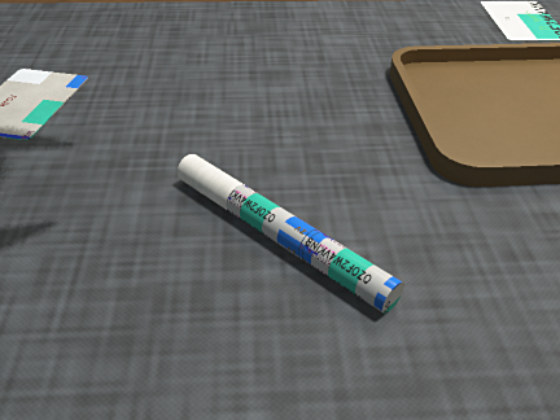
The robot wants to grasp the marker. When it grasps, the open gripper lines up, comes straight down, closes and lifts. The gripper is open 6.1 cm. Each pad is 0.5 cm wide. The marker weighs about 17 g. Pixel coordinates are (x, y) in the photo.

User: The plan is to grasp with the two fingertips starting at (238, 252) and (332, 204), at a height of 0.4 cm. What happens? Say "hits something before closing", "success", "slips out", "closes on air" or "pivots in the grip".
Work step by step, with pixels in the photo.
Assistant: Way in: clear.
The fingers overlap it by 1.2 cm from their tips.
Width at the pads: 1.6 cm
Once gripped, the pads press on it about 5° from head-on.
Weight: about 17 g
Center of mass: (278, 224), 0.2 cm horizontally from the middle of where it's gripped
The pads can hold that.
Answer: success
